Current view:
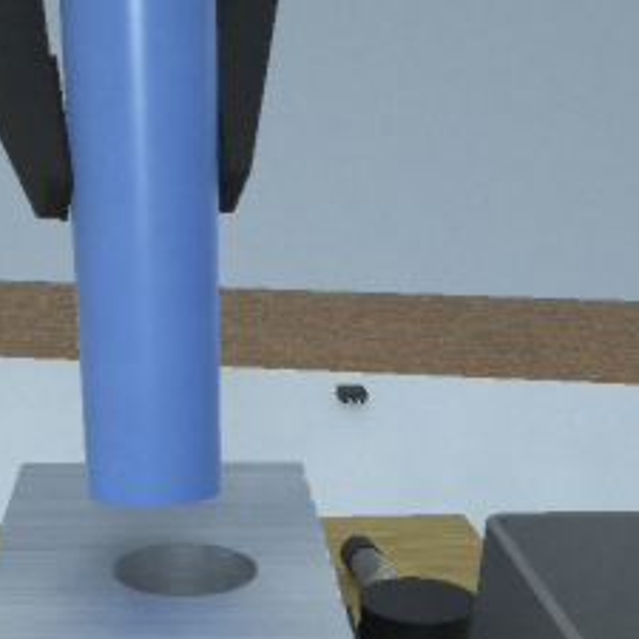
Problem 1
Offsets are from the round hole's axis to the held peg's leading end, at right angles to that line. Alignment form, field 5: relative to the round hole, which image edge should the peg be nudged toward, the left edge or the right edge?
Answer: Right edge
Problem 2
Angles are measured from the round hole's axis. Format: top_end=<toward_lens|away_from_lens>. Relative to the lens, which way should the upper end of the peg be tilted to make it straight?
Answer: top_end=toward_lens
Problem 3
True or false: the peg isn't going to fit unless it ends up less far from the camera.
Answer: True
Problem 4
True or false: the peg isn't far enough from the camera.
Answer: False
